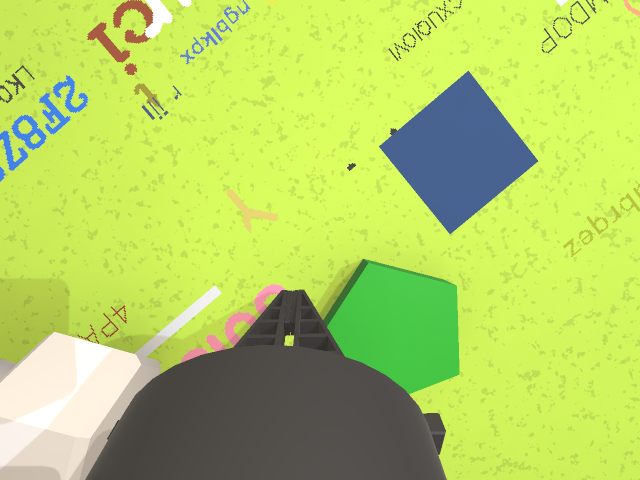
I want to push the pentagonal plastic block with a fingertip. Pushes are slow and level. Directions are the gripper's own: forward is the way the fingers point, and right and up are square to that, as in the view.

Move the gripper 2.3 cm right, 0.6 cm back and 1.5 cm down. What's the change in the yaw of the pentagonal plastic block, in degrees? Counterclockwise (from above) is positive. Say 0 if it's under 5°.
16

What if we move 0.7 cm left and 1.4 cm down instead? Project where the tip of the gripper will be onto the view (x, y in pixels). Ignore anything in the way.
[278, 320]
